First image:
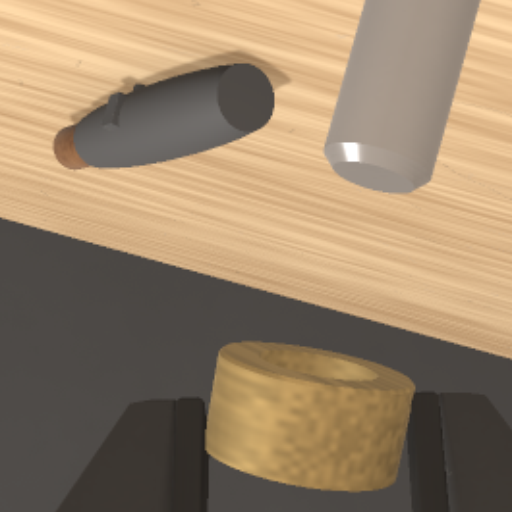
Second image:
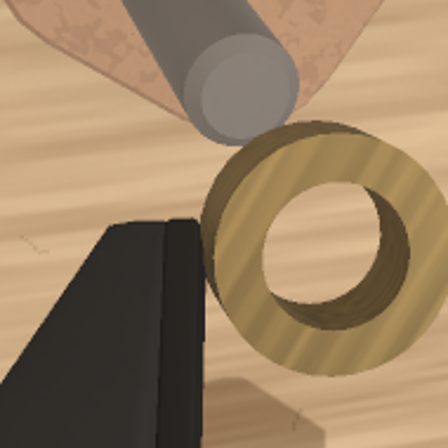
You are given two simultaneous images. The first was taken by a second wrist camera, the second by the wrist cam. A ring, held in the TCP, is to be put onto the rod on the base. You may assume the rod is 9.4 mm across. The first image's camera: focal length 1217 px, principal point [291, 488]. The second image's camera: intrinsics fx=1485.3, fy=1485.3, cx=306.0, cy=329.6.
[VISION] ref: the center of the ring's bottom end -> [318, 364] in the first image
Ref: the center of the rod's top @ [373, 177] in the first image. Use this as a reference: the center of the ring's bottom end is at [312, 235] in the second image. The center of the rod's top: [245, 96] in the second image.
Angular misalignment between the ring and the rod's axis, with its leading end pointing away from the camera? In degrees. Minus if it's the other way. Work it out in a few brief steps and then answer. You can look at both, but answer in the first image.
If it were straight, the ring would be seen about 83° from end-on
It's seen about 100° from end-on
Its rear end leans 100 - 83 = 17° further from the camera, so its leading end points nearer to the camera
So: -17

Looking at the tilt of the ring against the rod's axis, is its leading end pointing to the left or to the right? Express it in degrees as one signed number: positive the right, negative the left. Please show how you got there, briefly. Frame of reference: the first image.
Leading end at [318, 364]
10 mm back along its center line: [295, 481]
If it were straight, that would be at [284, 483]
The difference has a component of 10.1 px to the right
At about 12.24 px/mm, that's 10.1 / 12.24 = 0.8 mm
Its rear end leans asin(0.8 / 10) = 5° that way, so its leading end points to the left
So: -5

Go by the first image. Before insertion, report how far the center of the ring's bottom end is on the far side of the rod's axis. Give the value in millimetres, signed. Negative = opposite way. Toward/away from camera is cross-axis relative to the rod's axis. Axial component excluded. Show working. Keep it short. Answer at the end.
The first image: leading end at [318, 364], rod at [373, 177]
The second image: leading end at [312, 235], rod at [245, 96]
Let g be the gap along the axis, d the offset away from the first image's camera, and s the offset to the right in the first image
s ≈ -0.3 mm
In the first image it looks 15.2 mm out along the axis: 0.96 g + 0.28 d = 15.2
In the second image it looks 10.5 mm out along the axis: 0.45 g - 0.77 d - 0.45 s = 10.5
Solving: g = 16.9 mm, d = -3.6 mm
So: -3.6

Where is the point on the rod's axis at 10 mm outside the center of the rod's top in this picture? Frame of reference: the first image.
[341, 291]

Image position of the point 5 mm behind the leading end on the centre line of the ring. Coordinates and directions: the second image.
[327, 248]

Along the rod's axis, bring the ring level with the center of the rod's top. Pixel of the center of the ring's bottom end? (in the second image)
[250, 139]

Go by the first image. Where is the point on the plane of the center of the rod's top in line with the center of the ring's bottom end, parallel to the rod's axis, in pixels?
[373, 164]

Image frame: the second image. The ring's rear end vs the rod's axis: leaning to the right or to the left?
Left

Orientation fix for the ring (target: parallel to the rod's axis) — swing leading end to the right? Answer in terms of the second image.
No
